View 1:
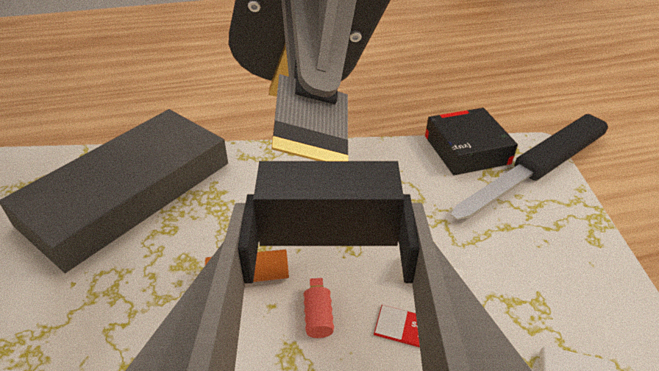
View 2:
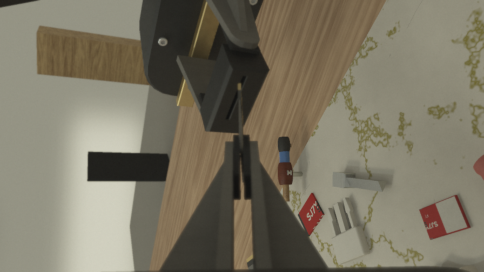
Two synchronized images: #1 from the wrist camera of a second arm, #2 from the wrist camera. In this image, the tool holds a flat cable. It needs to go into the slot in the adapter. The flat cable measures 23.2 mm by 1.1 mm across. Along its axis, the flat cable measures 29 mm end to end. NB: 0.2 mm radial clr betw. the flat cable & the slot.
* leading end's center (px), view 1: [310, 158]
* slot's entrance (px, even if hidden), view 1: [318, 178]
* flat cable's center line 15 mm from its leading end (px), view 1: [312, 118]
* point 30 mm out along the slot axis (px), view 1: [320, 116]
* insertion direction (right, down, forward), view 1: [0.00, 0.68, -0.73]
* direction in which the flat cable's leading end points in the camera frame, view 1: [-0.02, 0.83, -0.55]
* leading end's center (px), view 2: [240, 107]
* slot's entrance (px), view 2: [235, 99]
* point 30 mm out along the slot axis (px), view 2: [254, 151]
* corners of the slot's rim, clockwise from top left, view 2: [243, 76], [246, 76], [229, 119], [225, 119]
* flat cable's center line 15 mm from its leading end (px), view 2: [241, 132]
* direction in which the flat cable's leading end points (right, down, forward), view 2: [-0.01, -0.69, 0.72]
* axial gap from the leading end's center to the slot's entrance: 8.1 mm
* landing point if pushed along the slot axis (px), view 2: [236, 94]
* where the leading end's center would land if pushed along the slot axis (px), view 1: [309, 176]

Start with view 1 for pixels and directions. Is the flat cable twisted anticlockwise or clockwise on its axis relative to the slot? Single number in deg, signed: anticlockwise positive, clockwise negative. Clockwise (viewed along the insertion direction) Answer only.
22

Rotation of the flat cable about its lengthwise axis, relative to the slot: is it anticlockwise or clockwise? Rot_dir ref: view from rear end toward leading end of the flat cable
anticlockwise

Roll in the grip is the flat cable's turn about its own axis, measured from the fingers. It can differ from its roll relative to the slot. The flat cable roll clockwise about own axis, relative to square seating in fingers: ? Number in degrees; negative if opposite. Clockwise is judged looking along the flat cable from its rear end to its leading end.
-2

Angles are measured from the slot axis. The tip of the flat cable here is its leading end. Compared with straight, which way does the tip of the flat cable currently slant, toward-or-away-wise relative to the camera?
Away from the camera

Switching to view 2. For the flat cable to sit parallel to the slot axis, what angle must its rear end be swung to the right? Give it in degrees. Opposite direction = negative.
12

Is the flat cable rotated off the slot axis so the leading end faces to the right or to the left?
right
